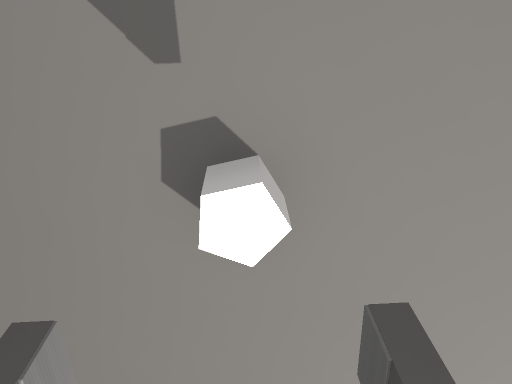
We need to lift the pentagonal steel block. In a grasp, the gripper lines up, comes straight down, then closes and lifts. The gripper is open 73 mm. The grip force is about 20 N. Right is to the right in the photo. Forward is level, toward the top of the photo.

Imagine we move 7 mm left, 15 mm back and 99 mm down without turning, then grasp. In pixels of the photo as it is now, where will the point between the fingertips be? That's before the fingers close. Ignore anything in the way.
(215, 216)

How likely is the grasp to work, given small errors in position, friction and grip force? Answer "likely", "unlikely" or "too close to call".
too close to call
